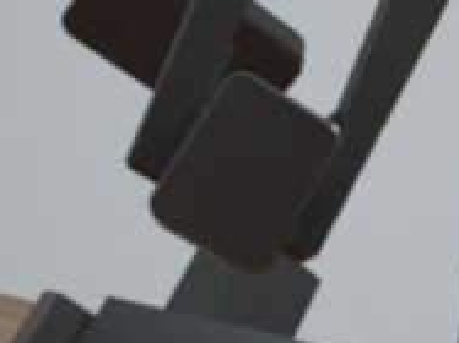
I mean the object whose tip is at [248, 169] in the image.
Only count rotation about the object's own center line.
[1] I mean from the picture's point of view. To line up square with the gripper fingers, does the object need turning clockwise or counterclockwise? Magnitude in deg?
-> counterclockwise, 1.9°
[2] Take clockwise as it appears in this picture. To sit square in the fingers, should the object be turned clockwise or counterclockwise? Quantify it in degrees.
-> counterclockwise, 1.9°
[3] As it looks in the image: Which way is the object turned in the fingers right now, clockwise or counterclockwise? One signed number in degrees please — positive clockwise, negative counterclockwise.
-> 1.9
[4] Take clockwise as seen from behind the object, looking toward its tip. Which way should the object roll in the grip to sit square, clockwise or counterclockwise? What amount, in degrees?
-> clockwise, 1.9°
